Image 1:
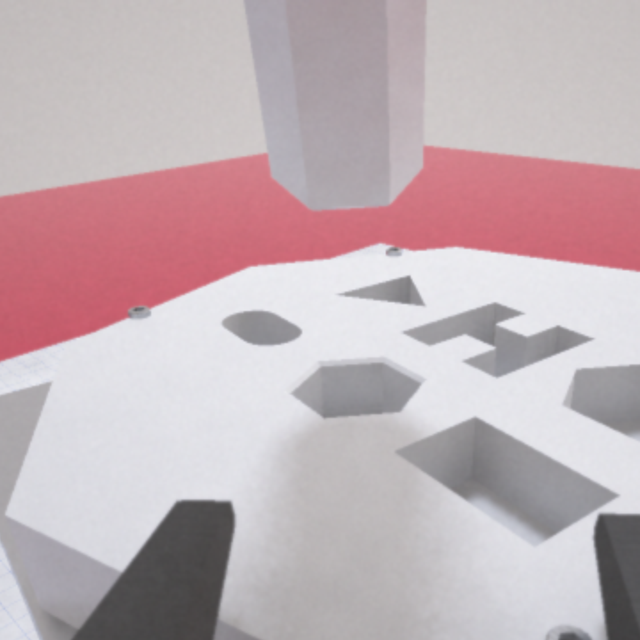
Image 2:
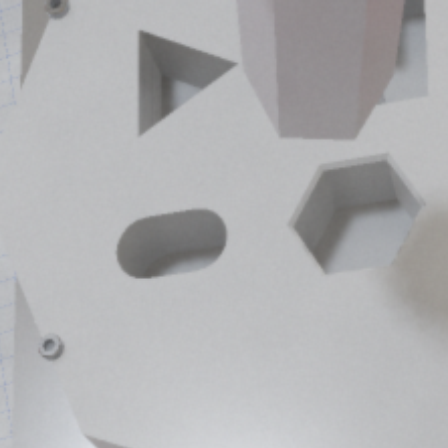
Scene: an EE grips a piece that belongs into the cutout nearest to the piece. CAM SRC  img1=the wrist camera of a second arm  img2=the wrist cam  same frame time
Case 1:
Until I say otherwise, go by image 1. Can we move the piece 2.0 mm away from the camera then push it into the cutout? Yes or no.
No. Swing the piece's upper end 17 degrees away from the camera, pivoting on its leading end. Turn it 4 degrees counterclockwise, as seen from its upper end. Then make that move, and slide it straight in.
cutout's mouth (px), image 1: (356, 384)
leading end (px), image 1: (347, 176)
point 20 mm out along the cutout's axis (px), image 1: (352, 297)
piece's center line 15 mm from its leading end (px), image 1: (342, 91)
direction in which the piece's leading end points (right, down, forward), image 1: [0.03, 0.66, 0.75]
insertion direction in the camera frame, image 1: [0.02, 0.86, 0.51]
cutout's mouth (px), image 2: (355, 214)
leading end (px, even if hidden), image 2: (318, 75)
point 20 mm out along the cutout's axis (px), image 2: (336, 155)
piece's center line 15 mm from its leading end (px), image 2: (319, 26)
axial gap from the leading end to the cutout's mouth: 43.9 mm
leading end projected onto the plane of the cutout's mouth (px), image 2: (363, 217)
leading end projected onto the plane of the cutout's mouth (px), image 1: (356, 389)
